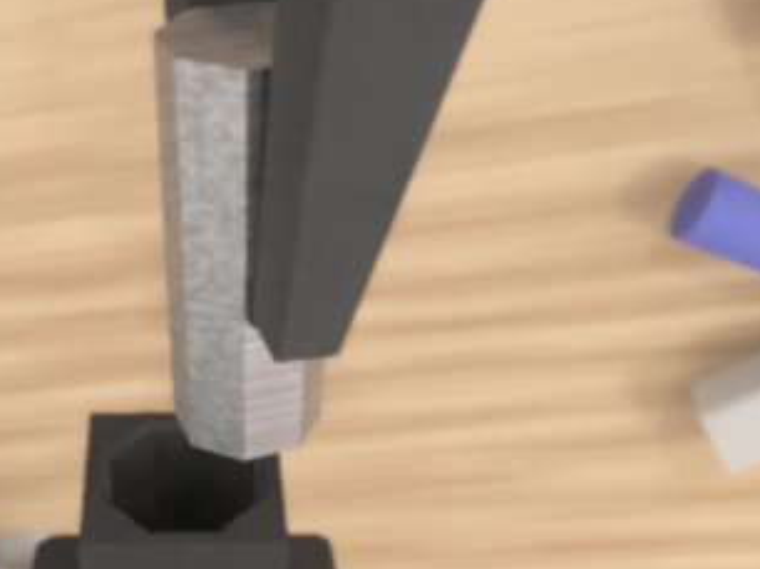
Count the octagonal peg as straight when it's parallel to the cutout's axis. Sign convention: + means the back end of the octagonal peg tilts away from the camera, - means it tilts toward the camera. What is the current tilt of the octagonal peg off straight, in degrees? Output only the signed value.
+3
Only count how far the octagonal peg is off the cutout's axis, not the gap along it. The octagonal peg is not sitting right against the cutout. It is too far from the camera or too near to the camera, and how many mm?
Too far from the camera, by 1.4 mm.
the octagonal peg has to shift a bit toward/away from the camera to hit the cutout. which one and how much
toward, 1.4 mm
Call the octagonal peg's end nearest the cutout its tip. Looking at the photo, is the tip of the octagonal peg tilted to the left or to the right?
To the right.
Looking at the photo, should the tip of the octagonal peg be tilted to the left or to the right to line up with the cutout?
To the left.
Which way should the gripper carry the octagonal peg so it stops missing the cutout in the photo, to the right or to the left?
It should carry it to the left.
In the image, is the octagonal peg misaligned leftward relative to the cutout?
No
